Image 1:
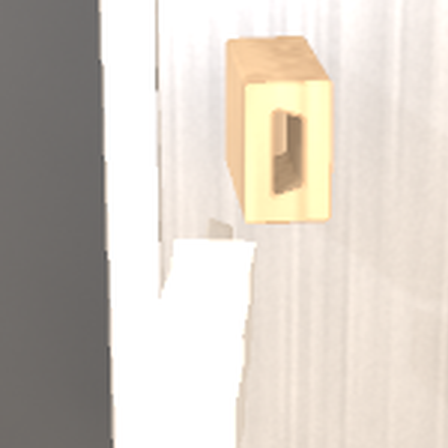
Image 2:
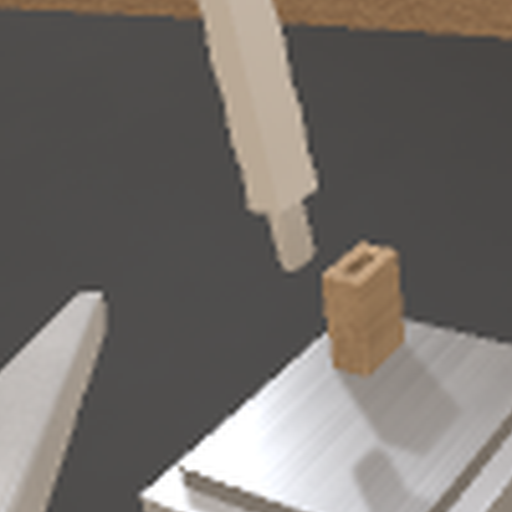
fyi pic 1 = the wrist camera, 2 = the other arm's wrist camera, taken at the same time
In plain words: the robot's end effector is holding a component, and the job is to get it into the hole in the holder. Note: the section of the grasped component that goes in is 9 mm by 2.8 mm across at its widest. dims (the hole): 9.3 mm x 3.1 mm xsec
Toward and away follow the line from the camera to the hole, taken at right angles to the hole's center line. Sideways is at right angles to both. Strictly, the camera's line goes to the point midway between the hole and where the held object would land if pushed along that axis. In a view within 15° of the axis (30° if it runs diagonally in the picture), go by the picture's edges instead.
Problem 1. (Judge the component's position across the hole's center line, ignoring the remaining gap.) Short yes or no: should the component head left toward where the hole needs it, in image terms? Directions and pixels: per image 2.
No
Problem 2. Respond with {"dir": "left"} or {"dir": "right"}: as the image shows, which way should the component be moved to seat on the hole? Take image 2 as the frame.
{"dir": "right"}
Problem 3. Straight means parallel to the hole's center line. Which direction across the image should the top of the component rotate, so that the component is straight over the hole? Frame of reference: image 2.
Right
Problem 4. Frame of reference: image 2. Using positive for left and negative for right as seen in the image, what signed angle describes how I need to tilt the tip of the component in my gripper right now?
6°
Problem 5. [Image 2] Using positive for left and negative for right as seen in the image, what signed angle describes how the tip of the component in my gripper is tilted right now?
-6°
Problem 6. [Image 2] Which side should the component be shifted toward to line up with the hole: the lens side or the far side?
the far side
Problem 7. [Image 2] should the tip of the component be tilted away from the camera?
yes
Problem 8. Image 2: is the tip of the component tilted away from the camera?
no
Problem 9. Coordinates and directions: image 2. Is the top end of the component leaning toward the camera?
No
